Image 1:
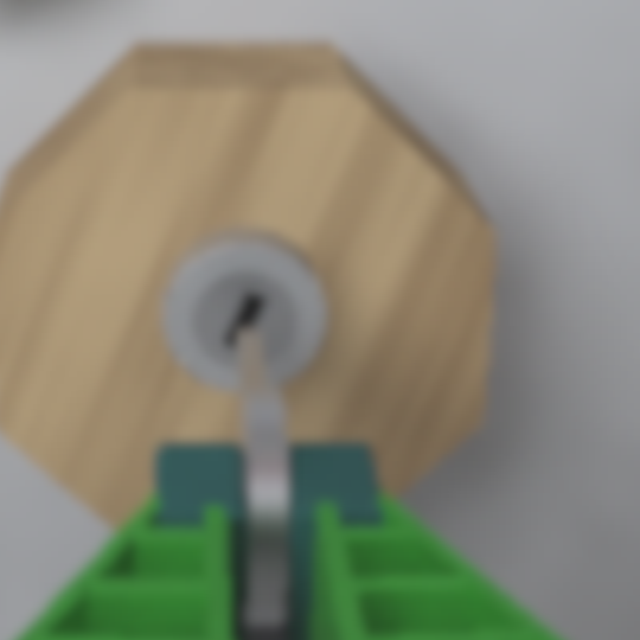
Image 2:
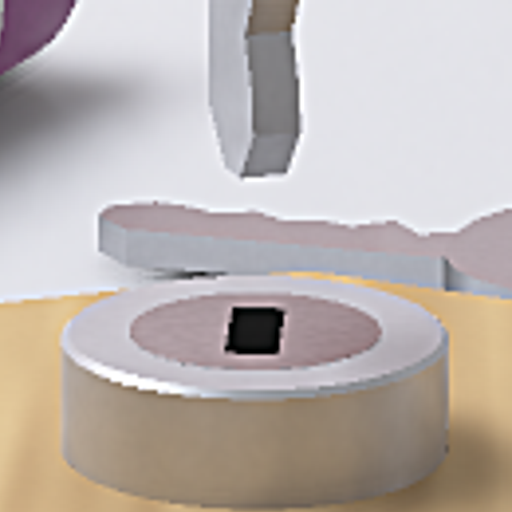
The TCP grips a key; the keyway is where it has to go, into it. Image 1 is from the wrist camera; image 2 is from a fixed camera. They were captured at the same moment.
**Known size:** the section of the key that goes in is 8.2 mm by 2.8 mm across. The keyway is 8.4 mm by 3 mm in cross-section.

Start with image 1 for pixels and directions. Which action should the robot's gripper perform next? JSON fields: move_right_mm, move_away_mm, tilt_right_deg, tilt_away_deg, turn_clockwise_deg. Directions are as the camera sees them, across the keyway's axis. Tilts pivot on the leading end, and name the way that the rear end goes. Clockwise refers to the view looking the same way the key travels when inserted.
{"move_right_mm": 0.1, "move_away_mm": 0.0, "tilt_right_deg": 0, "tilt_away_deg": 0, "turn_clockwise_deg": 22}
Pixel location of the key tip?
[247, 349]
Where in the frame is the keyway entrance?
[245, 321]
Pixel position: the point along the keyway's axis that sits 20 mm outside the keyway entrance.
[251, 385]
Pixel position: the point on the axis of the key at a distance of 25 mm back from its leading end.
[256, 441]
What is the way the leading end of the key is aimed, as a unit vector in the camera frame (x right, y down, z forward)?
[0.00, -0.23, 0.97]
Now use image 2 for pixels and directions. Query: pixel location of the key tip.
[255, 170]
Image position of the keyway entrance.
[255, 331]
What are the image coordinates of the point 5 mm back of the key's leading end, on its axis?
[256, 83]
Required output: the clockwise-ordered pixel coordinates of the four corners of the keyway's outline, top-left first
[232, 308], [285, 309], [278, 355], [224, 354]
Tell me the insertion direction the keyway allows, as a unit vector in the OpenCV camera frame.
[0.02, 0.92, 0.40]
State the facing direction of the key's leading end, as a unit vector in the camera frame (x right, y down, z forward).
[0.02, 0.92, 0.40]
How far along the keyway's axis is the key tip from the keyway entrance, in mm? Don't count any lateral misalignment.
9.4 mm
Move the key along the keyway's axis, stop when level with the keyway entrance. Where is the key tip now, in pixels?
[254, 331]
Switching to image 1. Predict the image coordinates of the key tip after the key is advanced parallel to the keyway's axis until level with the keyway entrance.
[244, 321]
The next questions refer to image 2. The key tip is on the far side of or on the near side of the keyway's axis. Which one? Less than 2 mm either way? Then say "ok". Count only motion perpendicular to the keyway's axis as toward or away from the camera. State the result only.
ok
